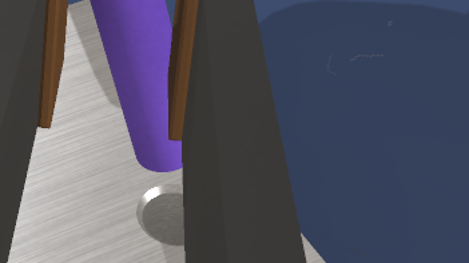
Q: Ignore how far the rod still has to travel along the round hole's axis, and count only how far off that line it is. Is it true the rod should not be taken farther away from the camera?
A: Yes

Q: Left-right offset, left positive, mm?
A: 2 mm

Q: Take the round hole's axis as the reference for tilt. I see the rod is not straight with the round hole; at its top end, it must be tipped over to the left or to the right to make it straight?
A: It must be tipped to the right.
